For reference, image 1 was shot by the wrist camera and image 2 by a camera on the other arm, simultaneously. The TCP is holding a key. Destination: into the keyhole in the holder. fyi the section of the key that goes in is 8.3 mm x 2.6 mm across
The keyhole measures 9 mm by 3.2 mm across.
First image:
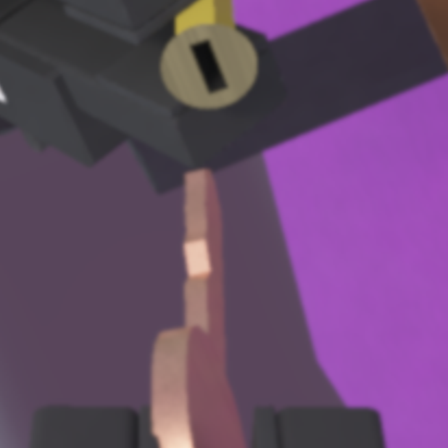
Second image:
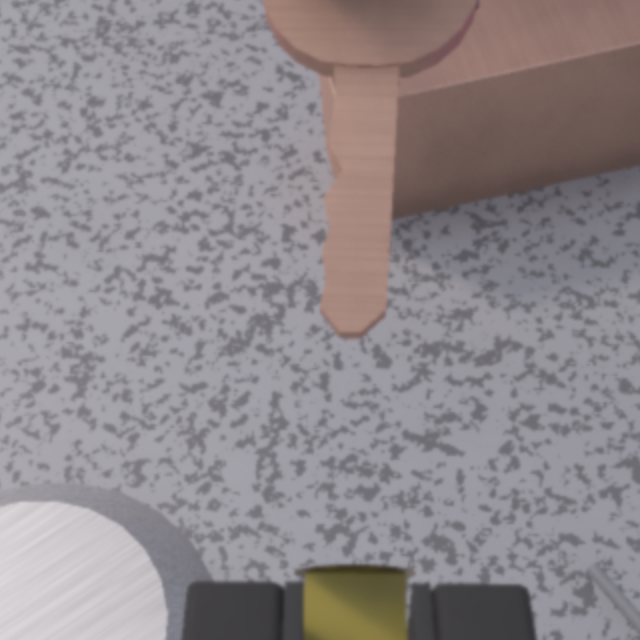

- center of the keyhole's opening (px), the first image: x=209, y=66
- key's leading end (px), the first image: x=202, y=179
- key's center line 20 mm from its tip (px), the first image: x=204, y=282
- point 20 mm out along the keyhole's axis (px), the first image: x=212, y=143
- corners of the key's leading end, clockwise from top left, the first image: x=190, y=174, x=209, y=169, x=214, y=183, x=196, y=188
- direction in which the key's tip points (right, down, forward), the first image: [0.01, -0.72, 0.69]
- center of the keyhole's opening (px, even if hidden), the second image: x=354, y=573
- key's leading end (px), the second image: x=350, y=335
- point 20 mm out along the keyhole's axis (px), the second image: x=355, y=408
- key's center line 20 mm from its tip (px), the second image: x=359, y=177
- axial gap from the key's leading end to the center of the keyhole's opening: 29 mm
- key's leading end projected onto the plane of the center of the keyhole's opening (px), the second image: x=349, y=572
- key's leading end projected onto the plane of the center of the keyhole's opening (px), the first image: x=198, y=65
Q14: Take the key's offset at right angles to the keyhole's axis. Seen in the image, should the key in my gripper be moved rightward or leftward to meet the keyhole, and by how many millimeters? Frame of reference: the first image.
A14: Rightward, 2 mm
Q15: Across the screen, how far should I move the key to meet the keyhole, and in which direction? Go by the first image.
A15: 2 mm to the right
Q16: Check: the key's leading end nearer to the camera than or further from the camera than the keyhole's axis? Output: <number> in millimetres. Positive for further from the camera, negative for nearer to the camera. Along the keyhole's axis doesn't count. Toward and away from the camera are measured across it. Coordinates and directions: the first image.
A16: 0
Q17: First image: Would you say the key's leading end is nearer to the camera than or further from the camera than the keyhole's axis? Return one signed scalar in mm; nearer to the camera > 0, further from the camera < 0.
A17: 0
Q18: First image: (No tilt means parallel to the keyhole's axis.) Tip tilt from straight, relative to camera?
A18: 3° toward the camera.
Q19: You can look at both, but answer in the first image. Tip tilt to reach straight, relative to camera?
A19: 3° away from the camera.
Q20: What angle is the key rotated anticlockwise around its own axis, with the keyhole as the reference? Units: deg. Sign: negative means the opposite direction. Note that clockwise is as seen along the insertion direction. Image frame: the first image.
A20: -3
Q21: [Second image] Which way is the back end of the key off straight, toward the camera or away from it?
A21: Toward the camera, by 2°.
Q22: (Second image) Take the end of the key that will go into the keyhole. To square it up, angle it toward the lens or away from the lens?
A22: Toward the lens
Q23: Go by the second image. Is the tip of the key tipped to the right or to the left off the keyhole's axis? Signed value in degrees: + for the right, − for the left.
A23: -3
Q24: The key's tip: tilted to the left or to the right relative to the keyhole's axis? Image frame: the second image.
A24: left
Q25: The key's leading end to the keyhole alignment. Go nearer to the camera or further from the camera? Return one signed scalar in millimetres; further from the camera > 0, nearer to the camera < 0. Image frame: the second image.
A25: 1
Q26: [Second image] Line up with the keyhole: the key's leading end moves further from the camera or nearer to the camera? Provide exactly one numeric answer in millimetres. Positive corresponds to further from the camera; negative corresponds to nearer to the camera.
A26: 1
